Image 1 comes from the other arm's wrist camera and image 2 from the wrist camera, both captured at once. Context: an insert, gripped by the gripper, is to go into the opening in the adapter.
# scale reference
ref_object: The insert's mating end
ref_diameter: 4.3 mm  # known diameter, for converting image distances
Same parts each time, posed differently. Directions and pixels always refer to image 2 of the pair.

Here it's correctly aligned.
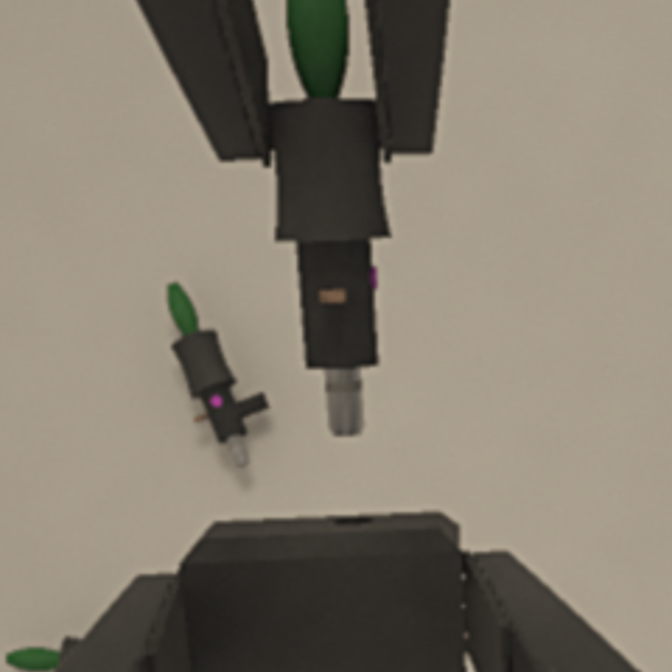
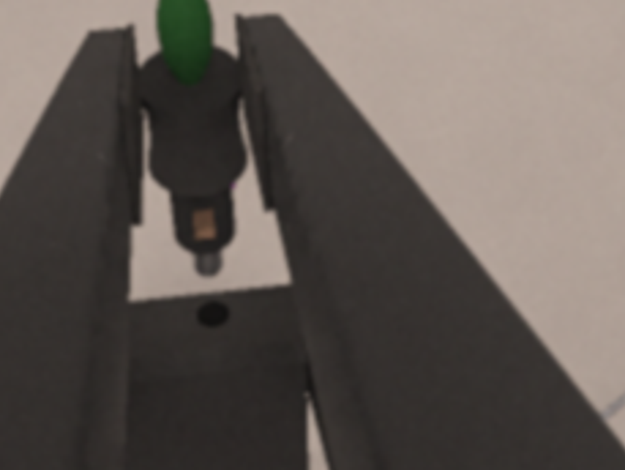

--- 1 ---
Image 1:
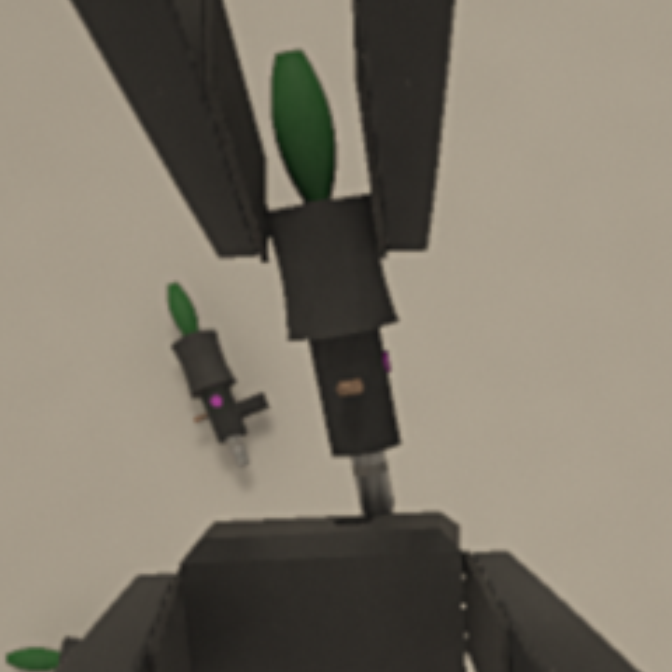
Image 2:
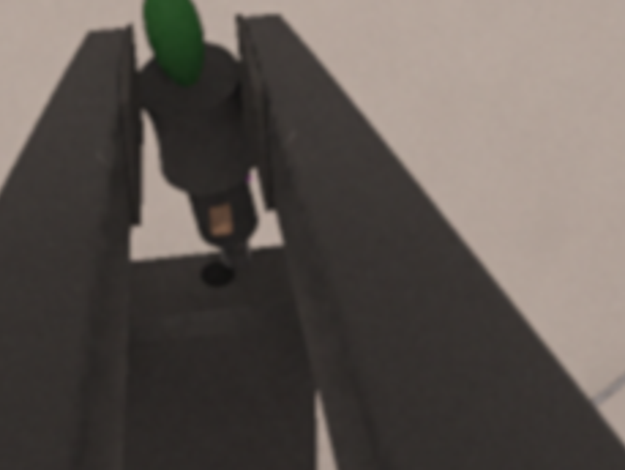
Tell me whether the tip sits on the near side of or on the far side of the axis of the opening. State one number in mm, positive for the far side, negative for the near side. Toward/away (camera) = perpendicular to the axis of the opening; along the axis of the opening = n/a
2
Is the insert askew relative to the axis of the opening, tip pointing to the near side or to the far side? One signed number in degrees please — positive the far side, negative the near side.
1
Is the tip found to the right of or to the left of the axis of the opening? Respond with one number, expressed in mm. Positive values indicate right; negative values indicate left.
3

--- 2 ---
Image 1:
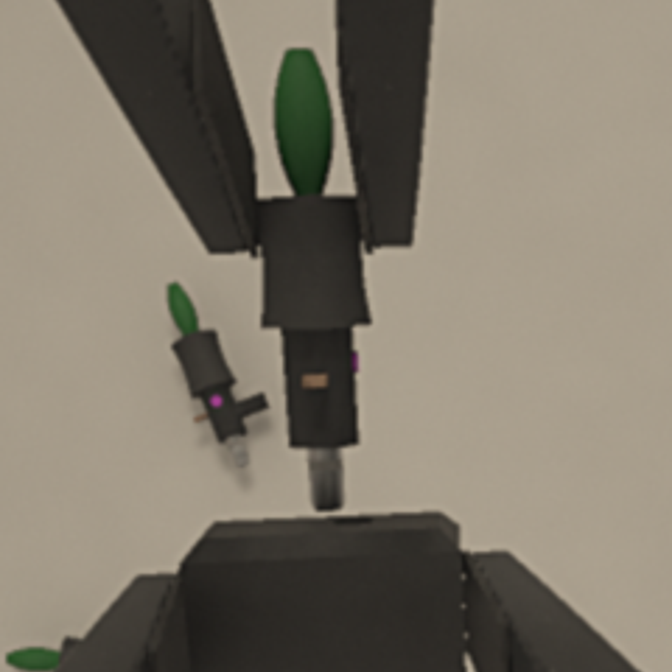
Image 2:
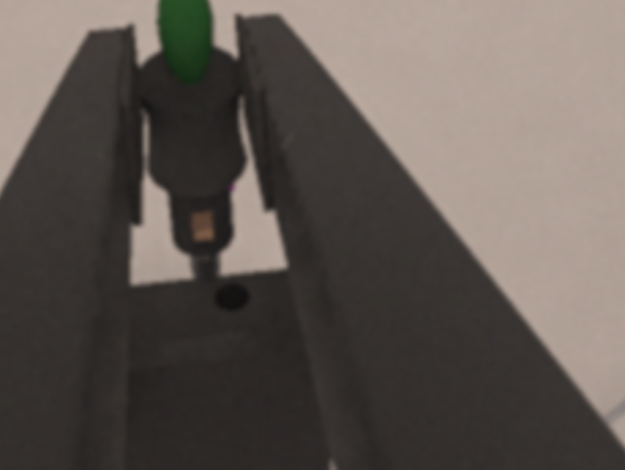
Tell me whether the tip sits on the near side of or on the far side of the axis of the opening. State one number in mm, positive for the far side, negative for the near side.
4
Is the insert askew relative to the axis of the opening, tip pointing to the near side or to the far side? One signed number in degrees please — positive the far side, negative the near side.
-1
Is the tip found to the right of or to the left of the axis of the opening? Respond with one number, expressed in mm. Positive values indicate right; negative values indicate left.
-3

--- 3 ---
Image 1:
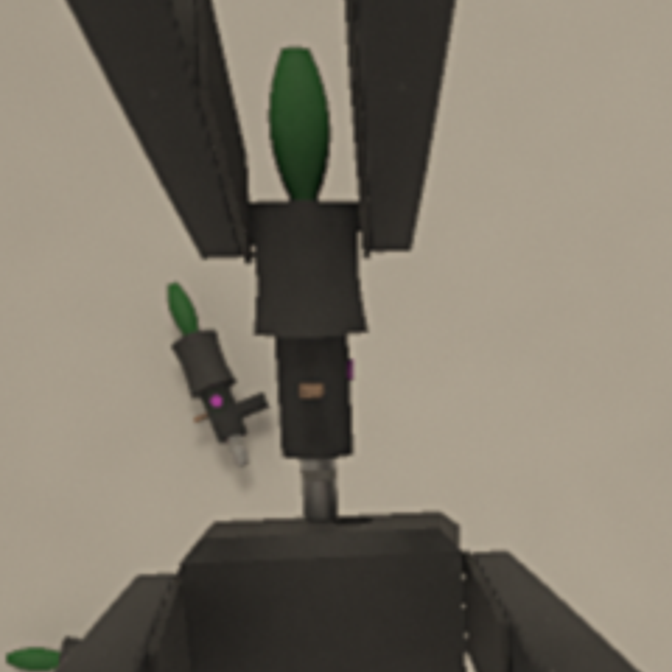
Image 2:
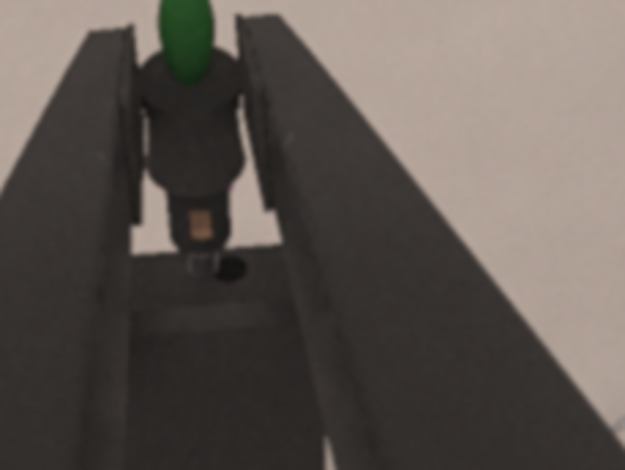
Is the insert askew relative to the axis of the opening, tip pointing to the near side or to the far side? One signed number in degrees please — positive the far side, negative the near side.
0
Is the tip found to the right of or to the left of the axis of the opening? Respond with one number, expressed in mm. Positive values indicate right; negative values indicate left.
-4

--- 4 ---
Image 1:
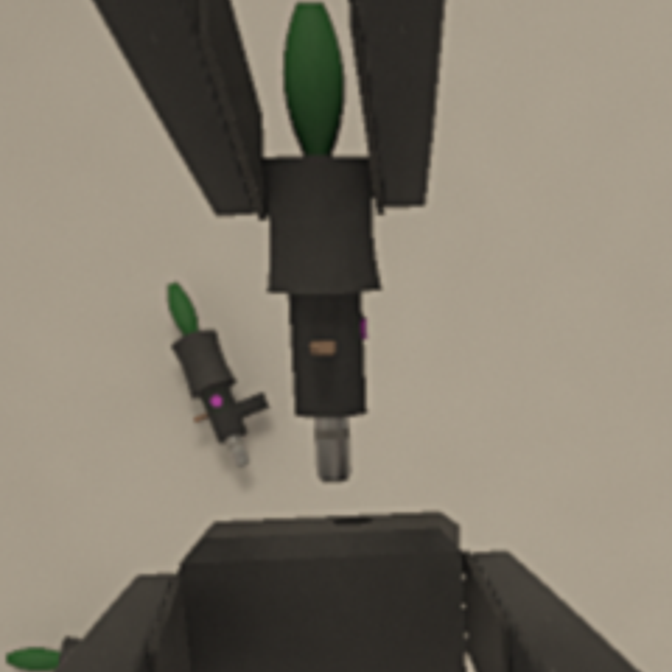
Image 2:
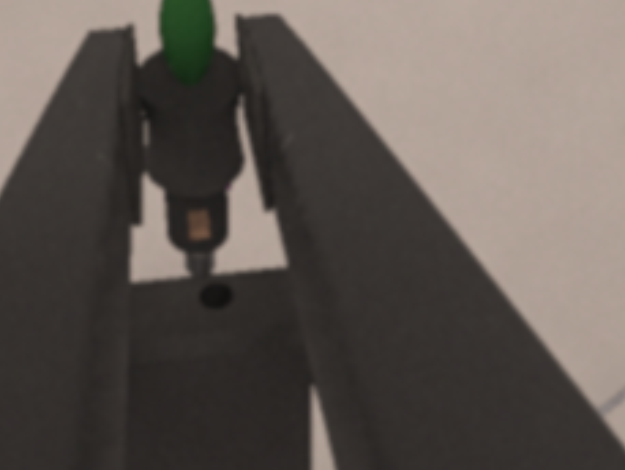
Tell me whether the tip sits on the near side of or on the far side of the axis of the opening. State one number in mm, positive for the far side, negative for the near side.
1
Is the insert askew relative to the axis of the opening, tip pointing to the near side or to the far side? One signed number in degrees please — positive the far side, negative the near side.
0
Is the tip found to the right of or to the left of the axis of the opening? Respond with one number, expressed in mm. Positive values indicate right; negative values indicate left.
-2

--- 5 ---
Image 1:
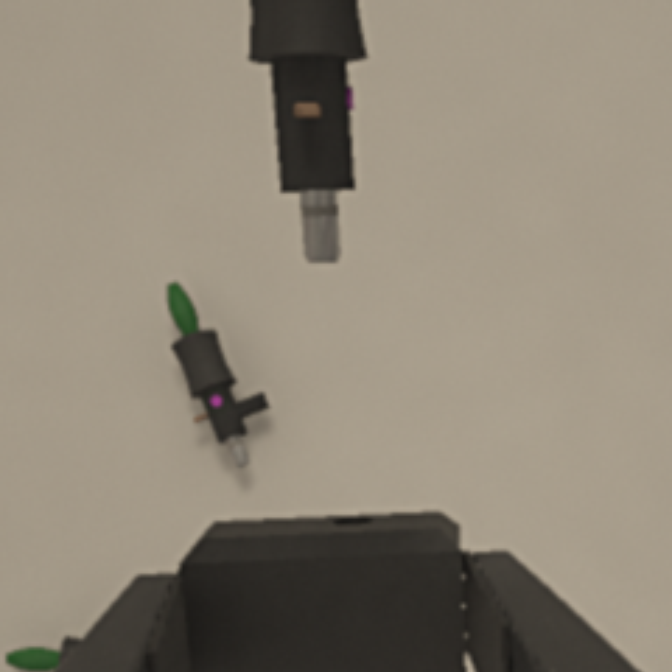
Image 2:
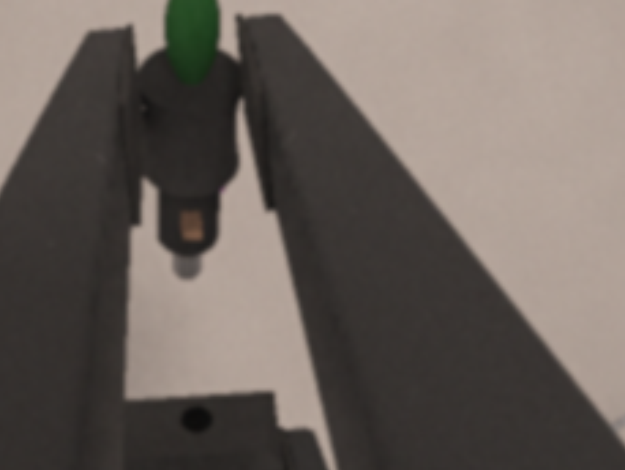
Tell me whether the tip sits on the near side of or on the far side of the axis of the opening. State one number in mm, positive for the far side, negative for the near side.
4
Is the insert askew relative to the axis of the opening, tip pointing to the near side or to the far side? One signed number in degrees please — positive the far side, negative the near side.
0
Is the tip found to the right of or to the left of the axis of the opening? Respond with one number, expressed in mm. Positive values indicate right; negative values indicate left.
-2
